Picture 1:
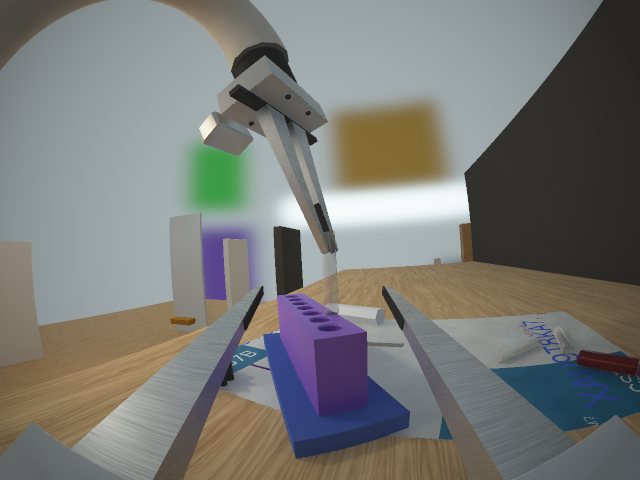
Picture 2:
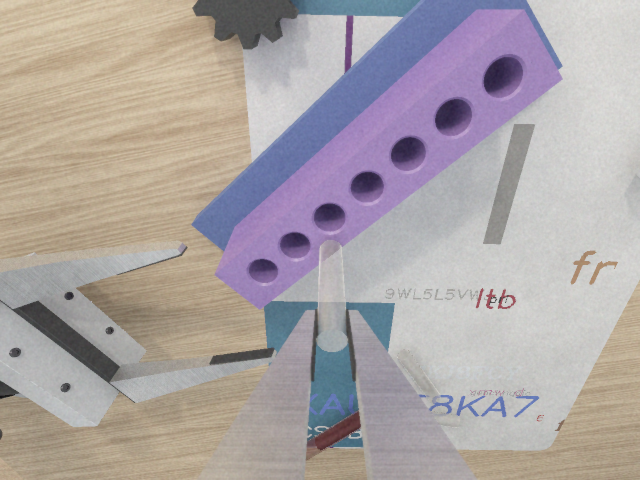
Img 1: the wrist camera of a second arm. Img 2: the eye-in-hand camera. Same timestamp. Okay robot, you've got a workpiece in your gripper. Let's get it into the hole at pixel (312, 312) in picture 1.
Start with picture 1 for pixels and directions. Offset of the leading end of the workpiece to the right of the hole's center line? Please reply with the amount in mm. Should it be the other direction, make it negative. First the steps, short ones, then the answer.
Tip at x=331, y=313, hole at x=312, y=312
Gap along the axis ≈ 0.1 mm
Pushed straight in, it lands at x=331, y=313
Its miss has a component of 19.1 px to the right
Scale that way ≈ 1.32 px/mm
Offset = 19.1 / 1.32 = 14.5 mm
=> +14.5
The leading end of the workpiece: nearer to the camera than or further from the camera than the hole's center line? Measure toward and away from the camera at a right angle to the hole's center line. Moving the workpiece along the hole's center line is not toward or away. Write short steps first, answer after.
Picture 1: tip at x=331, y=313, hole at x=312, y=312
Picture 2: tip at x=330, y=248, hole at x=329, y=218
Let g be the gap along the axis, d the offset away from picture 1's camera, and s the offset to the right in picture 1
s ≈ 14.5 mm
In picture 1 it looks -1.4 mm out along the axis: 0.98 g + 0.22 d - 0.01 s = -1.4
In picture 2 it looks 0.4 mm across the axis (right is positive): 0.9 d + 0.44 s = 0.4
Solving: g = 0.2 mm, d = -6.6 mm
=> Nearer
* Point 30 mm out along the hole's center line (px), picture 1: x=310, y=274
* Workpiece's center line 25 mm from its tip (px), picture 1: x=330, y=280
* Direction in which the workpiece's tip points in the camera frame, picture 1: [0.06, 1.00, -0.05]
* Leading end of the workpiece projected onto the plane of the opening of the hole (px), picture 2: x=330, y=248
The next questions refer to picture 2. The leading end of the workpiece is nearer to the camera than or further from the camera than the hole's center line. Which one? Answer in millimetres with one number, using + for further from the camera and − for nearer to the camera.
+16.0
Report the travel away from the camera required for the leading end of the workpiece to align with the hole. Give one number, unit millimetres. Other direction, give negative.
-16.0
